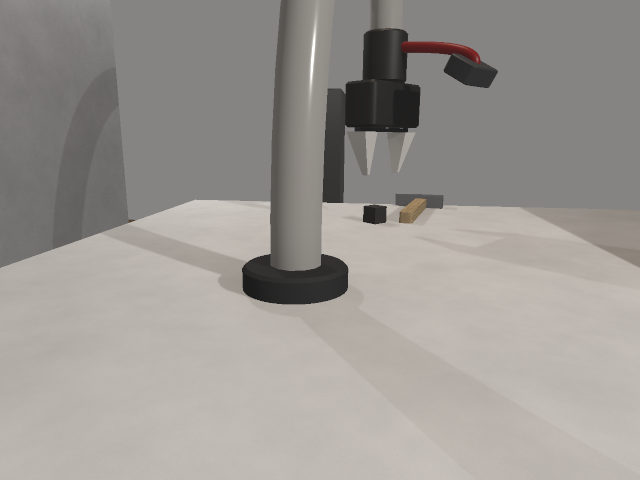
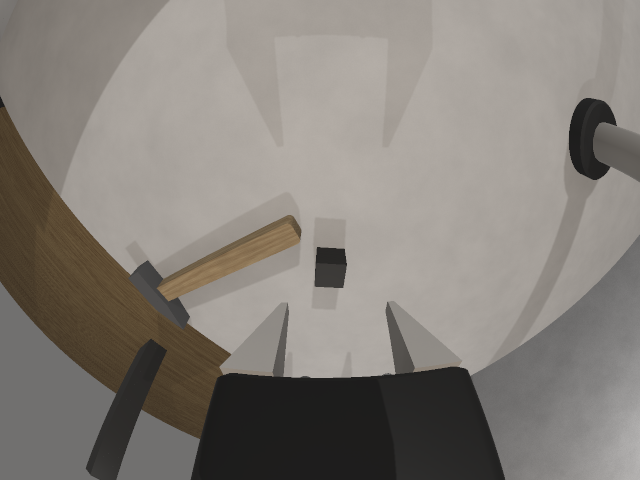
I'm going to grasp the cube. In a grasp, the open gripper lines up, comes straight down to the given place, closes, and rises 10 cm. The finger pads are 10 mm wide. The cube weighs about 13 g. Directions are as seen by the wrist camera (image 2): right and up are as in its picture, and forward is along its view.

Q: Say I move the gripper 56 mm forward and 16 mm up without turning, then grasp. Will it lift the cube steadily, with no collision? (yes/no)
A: yes
